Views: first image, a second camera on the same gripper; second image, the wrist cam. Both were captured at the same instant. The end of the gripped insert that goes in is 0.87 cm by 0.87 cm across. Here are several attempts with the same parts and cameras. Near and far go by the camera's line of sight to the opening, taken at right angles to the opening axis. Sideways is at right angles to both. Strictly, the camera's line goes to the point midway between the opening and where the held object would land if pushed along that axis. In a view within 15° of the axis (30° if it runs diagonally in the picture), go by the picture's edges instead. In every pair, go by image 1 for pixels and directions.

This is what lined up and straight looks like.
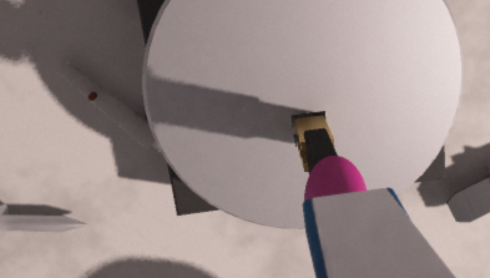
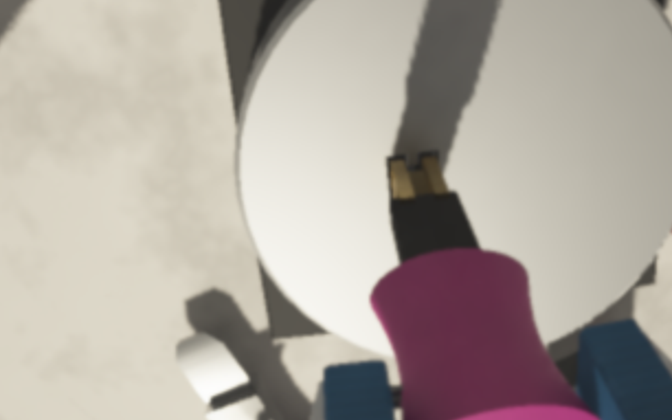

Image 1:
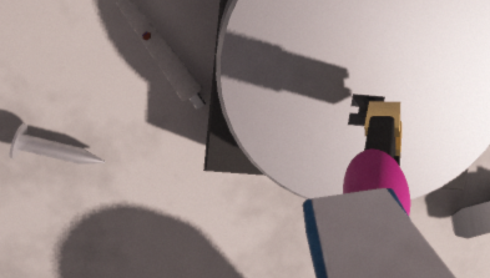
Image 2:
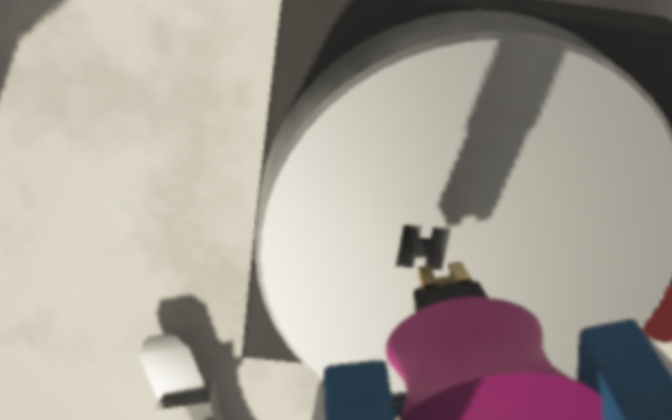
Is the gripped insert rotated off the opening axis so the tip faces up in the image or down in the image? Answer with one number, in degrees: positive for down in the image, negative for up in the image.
-5

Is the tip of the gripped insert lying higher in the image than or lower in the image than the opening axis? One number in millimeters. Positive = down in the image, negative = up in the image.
-3
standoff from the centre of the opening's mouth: 10 mm

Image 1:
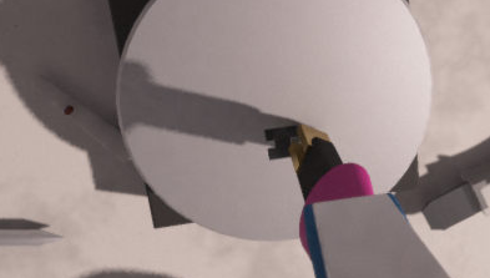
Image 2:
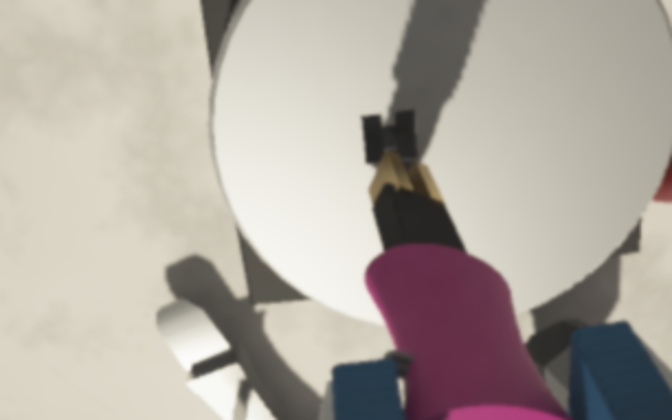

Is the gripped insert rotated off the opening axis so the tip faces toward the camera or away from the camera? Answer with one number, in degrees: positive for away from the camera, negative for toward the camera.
3
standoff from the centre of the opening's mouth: 2 mm

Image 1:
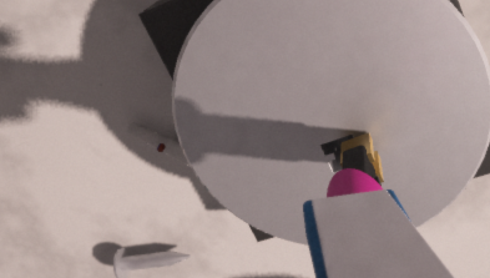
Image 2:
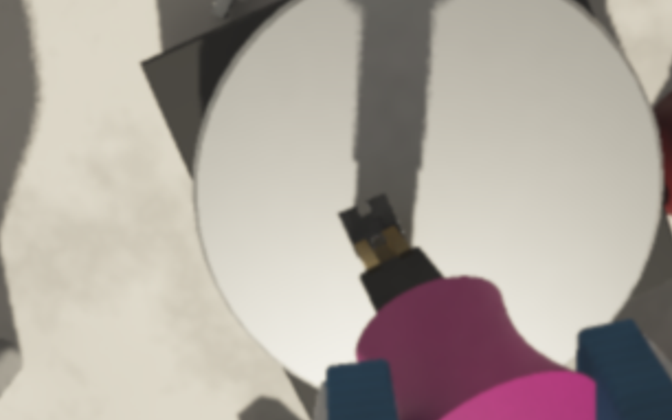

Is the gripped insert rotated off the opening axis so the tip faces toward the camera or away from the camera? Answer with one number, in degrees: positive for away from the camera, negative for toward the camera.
9

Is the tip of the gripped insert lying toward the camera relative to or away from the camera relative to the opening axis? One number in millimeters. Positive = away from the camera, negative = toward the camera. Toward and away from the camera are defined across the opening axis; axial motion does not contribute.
-2
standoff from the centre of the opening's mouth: 1 mm

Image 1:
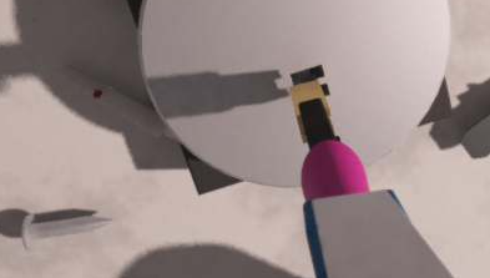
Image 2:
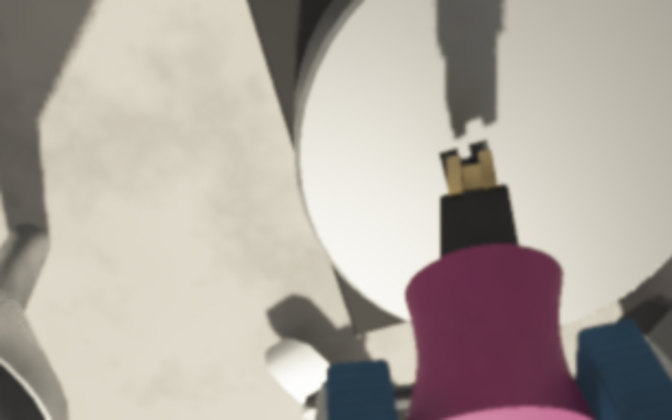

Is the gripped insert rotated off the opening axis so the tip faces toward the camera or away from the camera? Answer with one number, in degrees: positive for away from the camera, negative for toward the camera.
-8
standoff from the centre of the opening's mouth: 8 mm

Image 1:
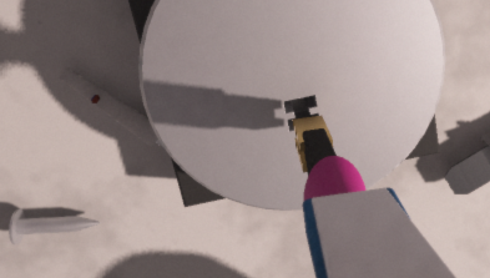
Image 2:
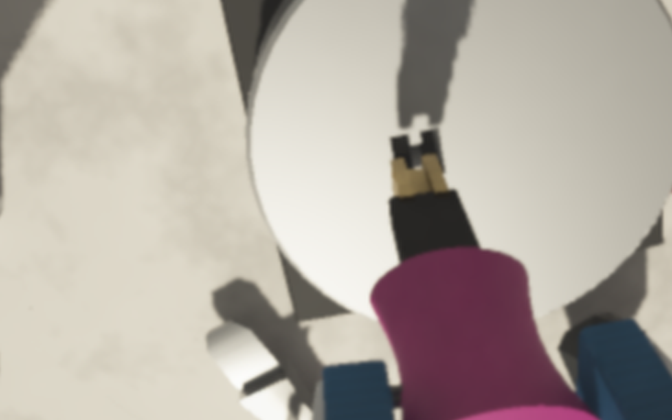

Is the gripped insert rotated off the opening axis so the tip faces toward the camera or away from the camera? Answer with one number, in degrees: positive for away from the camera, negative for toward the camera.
0

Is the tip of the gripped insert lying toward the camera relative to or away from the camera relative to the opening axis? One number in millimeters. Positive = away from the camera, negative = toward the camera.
2
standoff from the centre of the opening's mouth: 9 mm
